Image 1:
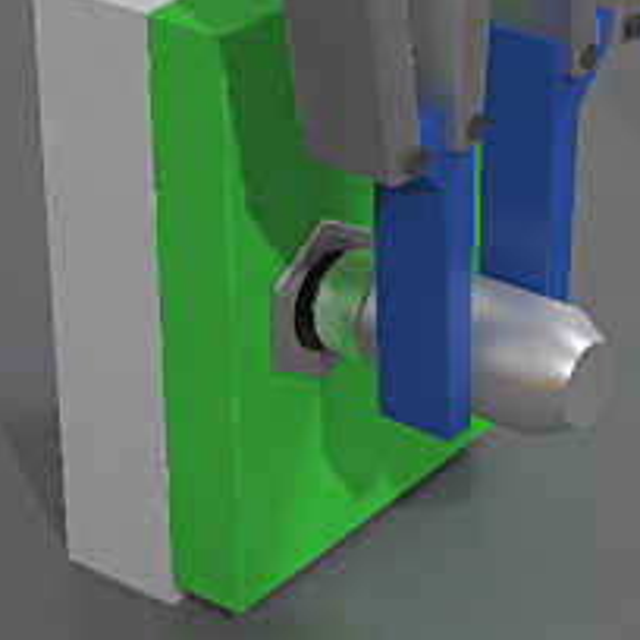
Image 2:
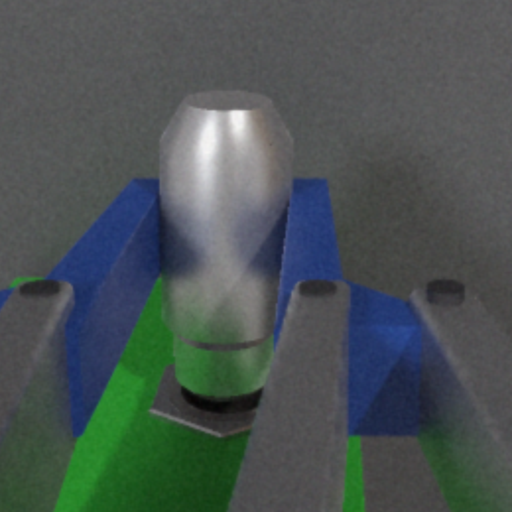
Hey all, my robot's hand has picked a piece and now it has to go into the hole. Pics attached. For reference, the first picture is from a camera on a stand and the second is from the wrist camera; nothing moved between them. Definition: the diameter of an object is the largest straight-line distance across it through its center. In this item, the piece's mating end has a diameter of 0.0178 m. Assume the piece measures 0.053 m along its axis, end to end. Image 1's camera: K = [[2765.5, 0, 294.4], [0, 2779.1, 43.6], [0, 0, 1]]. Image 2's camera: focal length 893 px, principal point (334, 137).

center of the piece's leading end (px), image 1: (335, 295)
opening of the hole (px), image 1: (325, 300)
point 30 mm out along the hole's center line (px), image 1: (468, 352)
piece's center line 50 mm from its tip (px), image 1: (575, 379)
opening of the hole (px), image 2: (230, 386)
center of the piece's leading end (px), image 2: (224, 382)
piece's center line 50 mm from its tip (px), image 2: (227, 116)
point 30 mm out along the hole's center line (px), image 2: (228, 232)
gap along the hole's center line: 1.5 mm
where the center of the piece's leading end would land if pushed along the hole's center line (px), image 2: (224, 389)
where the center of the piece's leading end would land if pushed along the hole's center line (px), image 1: (329, 292)

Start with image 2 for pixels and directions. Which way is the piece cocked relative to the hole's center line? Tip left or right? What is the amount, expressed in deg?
left, 1°

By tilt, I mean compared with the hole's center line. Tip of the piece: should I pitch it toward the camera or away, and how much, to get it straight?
Toward, 2°

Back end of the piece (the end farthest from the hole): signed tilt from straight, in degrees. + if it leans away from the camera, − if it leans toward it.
-2°

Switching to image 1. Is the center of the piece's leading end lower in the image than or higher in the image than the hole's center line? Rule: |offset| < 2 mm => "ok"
ok

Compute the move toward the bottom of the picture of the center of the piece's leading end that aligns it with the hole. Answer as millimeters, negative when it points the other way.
1.4

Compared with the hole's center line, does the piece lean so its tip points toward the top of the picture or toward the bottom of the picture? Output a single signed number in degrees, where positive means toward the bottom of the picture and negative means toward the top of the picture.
0
